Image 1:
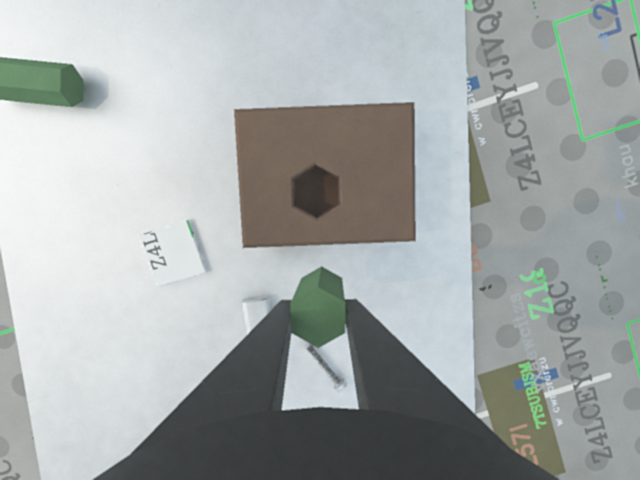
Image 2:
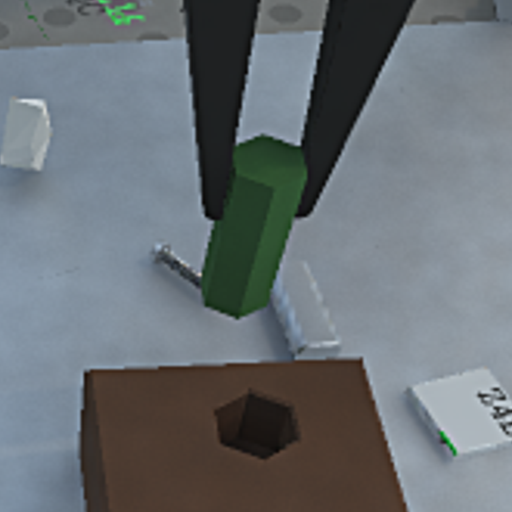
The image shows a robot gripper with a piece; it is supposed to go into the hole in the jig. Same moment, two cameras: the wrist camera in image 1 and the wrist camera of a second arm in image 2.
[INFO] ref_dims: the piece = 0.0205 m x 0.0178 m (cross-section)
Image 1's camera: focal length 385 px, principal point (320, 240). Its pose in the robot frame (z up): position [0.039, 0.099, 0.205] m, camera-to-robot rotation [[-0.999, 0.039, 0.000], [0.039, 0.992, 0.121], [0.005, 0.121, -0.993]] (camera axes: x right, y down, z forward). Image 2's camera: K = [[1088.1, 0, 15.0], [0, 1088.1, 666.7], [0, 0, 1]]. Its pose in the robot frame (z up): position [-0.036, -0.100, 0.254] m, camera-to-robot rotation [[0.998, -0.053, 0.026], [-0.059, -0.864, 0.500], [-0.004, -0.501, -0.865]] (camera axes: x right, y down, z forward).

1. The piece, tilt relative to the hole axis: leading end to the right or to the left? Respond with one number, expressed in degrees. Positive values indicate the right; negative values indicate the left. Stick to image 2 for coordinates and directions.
-3

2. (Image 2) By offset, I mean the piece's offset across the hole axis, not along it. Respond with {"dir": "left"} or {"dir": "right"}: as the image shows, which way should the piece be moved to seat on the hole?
{"dir": "right"}

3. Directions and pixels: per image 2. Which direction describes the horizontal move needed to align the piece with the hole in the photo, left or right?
Right

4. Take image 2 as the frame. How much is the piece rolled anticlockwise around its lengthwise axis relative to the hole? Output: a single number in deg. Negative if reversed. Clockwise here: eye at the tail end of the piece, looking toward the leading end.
-2

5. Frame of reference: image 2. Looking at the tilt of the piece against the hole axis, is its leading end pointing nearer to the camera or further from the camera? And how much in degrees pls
further, 1°

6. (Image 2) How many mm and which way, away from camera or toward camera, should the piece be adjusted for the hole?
39.7 mm toward the camera.

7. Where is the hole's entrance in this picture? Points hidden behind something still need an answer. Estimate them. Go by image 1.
(316, 191)

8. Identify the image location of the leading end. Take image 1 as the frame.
(321, 289)

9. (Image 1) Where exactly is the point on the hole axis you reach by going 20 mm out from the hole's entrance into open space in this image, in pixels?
(316, 191)

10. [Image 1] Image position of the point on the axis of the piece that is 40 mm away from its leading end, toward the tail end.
(318, 316)

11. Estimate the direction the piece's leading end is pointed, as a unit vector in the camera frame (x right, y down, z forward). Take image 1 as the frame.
[0.03, -0.09, 1.00]

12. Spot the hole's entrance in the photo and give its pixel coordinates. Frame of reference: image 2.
(256, 423)

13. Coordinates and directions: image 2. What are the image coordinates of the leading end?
(233, 292)

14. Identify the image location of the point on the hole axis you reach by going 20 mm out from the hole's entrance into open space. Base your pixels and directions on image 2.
(270, 368)

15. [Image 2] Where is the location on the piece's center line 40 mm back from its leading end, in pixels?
(267, 167)

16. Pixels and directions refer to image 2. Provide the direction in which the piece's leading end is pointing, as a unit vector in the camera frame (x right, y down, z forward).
[-0.04, 0.48, 0.88]

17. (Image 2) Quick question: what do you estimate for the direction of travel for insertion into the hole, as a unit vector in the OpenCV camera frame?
[0.00, 0.50, 0.87]

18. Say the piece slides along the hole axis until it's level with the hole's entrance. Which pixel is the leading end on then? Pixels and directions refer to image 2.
(229, 312)

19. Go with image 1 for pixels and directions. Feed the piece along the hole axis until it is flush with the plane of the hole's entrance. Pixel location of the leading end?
(321, 285)

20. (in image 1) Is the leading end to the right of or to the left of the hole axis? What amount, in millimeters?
right, 2.3 mm

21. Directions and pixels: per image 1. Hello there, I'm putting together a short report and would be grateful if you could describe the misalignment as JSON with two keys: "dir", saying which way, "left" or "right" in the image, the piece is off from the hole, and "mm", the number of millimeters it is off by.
{"dir": "right", "mm": 2.3}
